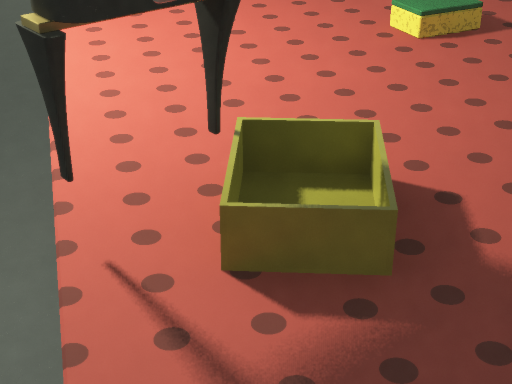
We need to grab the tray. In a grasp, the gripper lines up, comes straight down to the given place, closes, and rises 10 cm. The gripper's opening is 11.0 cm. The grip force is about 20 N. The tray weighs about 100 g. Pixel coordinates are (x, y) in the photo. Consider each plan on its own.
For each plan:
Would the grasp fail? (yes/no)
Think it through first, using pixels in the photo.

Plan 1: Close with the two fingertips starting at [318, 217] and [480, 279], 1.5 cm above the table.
Way in: clear.
The fingers overlap it by 3.0 cm from their tips.
Width at the pads: 1.2 cm
Once gripped, the pads press on it about 25° from head-on.
Weight: about 100 g
Center of mass: [306, 197], 7.3 cm horizontally from the middle of where it's gripped
The pads can hold that.
Answer: no

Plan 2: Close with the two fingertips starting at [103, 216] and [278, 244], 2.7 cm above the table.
Way in: clear.
The fingers overlap it by 1.7 cm from their tips.
They only catch its edge, so the first finger pushes it aside.
Answer: yes

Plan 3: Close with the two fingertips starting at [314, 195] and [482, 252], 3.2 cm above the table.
Way in: clear.
The fingers overlap it by 1.2 cm from their tips.
Width at the pads: 1.0 cm
Once gripped, the pads press on it about 5° from head-on.
Weight: about 100 g
Center of mass: [306, 197], 7.5 cm horizontally from the middle of where it's gripped
The pads can hold that.
Answer: no
